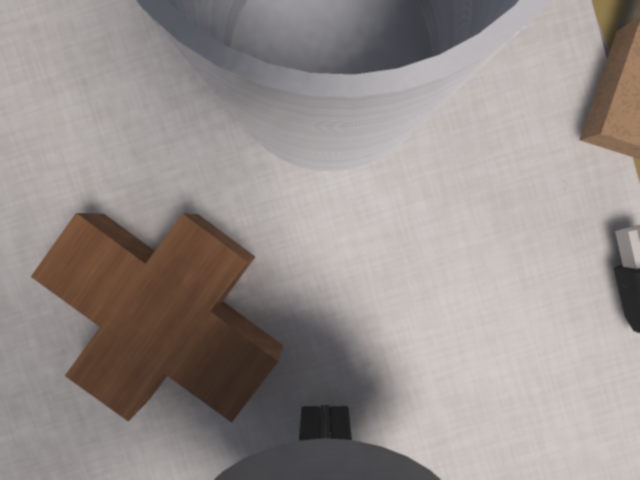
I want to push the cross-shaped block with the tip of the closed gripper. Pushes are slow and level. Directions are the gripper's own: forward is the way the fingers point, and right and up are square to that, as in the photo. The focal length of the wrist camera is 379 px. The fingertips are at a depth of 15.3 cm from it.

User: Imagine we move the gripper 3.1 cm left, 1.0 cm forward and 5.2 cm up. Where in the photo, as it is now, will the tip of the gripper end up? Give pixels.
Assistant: (245, 298)

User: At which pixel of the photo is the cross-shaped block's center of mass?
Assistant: (165, 313)

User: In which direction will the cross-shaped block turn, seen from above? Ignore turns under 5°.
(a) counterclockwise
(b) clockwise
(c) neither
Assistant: a

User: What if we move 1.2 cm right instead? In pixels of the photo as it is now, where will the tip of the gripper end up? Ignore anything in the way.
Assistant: (355, 428)
